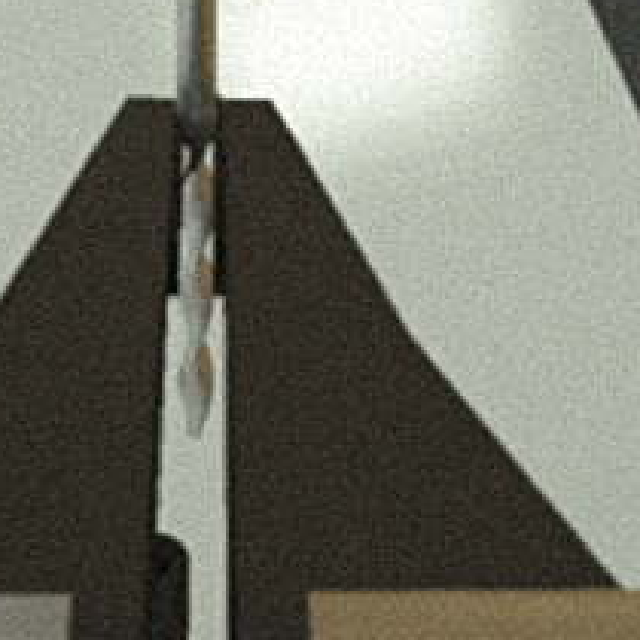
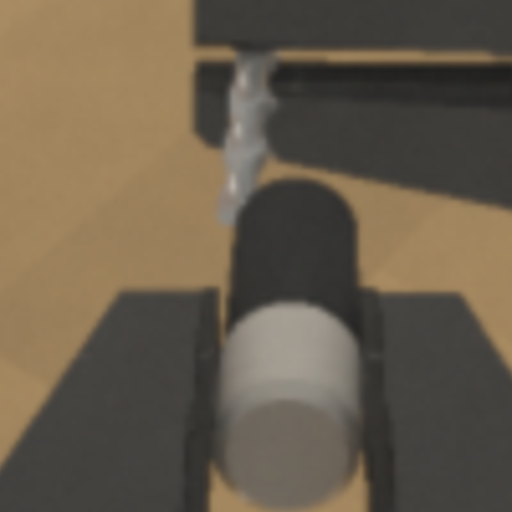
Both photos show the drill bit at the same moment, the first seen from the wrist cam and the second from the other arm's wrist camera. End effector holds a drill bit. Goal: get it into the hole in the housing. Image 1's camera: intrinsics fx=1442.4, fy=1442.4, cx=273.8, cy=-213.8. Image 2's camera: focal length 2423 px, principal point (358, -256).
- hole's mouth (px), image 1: (149, 562)
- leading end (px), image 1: (195, 427)
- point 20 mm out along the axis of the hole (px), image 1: (150, 361)
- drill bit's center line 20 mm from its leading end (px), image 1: (195, 223)
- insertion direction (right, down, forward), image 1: [-0.03, 0.97, 0.24]
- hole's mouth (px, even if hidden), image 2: (295, 234)
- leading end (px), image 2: (244, 214)
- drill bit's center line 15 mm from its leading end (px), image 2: (253, 118)
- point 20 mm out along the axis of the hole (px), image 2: (301, 101)
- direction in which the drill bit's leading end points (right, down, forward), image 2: [0.01, 0.24, -0.97]
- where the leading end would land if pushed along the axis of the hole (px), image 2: (237, 295)
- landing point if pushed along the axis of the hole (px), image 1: (193, 533)

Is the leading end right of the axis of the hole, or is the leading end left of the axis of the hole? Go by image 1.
right

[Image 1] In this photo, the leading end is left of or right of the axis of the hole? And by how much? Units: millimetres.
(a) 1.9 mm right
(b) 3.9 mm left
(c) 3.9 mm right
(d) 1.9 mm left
c

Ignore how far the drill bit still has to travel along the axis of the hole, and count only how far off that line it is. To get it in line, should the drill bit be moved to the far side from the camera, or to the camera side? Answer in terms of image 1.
To the camera side, 3.2 mm.

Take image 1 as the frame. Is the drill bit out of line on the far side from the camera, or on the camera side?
On the far side from the camera, 3.2 mm.
